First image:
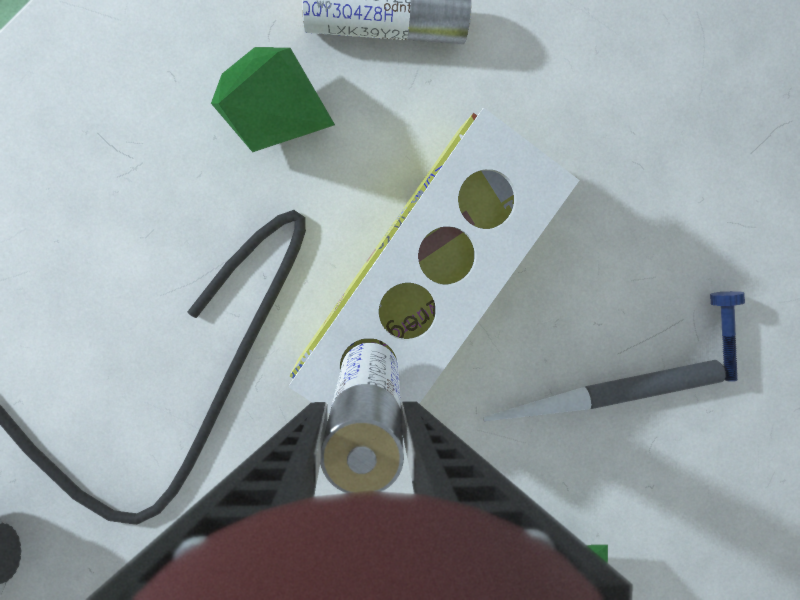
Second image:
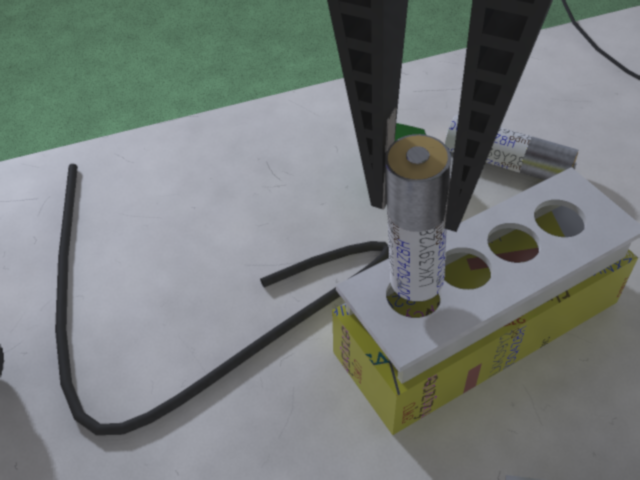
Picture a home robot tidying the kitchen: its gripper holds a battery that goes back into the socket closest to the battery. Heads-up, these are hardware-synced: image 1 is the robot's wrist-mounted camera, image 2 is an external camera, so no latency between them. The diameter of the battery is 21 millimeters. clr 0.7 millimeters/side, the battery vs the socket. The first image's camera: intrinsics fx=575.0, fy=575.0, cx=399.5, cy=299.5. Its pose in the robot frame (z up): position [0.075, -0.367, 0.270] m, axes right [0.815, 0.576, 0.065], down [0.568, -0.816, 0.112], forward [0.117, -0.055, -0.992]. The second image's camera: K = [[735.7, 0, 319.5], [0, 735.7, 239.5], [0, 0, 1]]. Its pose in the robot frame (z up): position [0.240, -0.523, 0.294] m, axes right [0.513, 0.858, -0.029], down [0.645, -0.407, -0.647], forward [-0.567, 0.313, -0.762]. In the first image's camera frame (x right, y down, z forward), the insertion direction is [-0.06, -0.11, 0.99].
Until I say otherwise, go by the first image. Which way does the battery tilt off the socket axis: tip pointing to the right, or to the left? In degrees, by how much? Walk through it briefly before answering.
Tip at [370, 370]
50 mm back along its center line: [364, 425]
If it were straight, that would be at [372, 411]
The difference has a component of 7.6 px to the left
At about 3.55 px/mm, that's 7.6 / 3.55 = 2.1 mm
Its rear end leans asin(2.1 / 50) = 2° that way, so its tip points to the right
Answer: right, 2°
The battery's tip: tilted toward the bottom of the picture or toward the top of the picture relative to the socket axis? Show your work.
Tip at [370, 370]
50 mm back along its center line: [364, 425]
If it were straight, that would be at [372, 411]
The difference has a component of 14.5 px toward the bottom of the picture
At about 3.44 px/mm, that's 14.5 / 3.44 = 4.2 mm
Its rear end leans asin(4.2 / 50) = 5° that way, so its tip points toward the top of the picture
Answer: up
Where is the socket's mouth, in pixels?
[368, 366]
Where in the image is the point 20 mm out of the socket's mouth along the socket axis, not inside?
[369, 379]
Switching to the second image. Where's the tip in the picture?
[417, 279]
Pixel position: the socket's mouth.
[413, 295]
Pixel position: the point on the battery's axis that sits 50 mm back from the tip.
[417, 197]
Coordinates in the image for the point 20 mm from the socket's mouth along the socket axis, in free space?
[417, 264]
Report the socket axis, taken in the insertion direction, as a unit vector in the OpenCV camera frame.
[0.03, 0.65, 0.76]
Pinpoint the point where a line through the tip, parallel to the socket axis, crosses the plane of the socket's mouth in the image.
[415, 293]
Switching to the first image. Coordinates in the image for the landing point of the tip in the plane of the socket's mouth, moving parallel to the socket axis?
[369, 364]
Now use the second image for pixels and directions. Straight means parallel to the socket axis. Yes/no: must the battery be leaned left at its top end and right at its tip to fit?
no
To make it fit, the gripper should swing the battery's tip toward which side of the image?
Left
